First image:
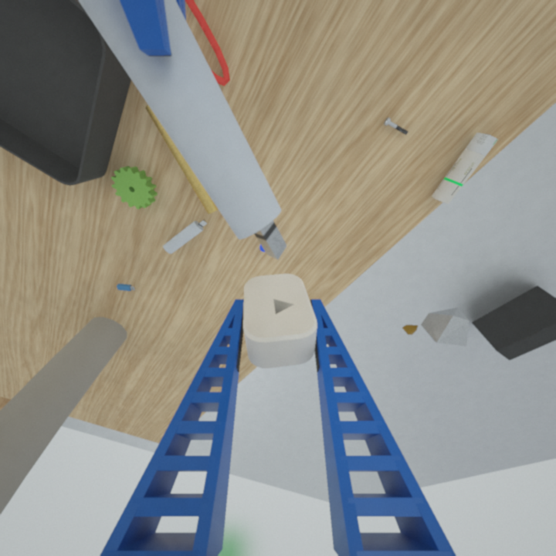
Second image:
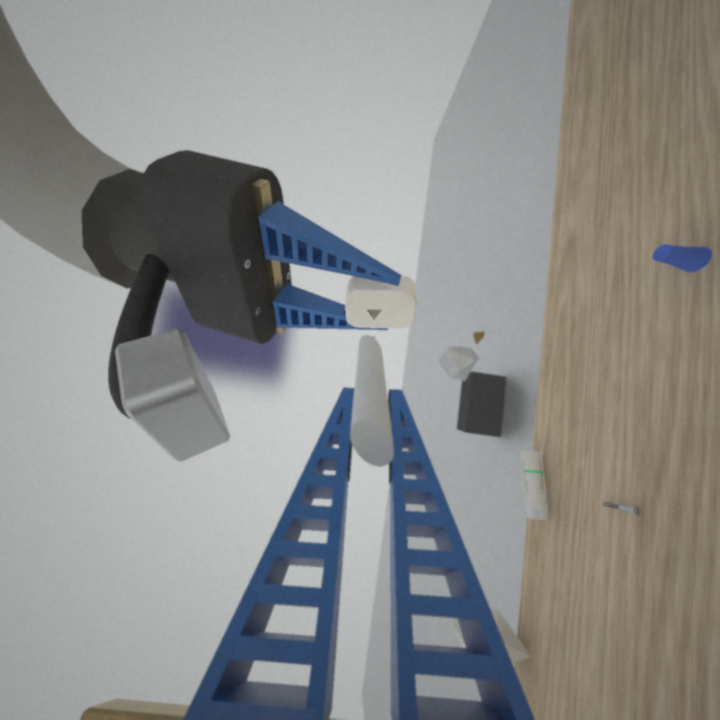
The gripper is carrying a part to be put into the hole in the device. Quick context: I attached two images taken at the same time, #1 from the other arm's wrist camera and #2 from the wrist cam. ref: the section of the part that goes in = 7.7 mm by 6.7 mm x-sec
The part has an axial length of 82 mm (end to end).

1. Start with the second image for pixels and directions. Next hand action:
Tilt the part's back end 25° away from the camera, pivoting on its tip. Turn it 26° clockwise, as seen from its back end. Shift the part 1.4 mm right and 0.9 mm away from the camera. Then slide it straight in.
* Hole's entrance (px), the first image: (281, 305)
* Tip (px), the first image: (277, 254)
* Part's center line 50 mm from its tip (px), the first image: (175, 79)
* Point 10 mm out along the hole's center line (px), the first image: (280, 285)
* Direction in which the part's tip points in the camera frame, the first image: [0.45, 0.72, 0.52]
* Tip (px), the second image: (370, 341)
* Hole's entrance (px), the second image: (374, 313)
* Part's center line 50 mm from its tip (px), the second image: (371, 386)
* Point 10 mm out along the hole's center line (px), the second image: (373, 324)
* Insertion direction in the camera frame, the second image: [0.06, -0.75, 0.66]
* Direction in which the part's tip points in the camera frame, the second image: [0.03, -0.39, 0.92]
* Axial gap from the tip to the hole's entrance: 24.5 mm
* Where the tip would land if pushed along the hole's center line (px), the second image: (371, 312)
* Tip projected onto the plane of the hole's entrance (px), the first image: (279, 308)
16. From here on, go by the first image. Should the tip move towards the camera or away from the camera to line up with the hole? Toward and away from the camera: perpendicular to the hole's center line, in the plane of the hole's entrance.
Away
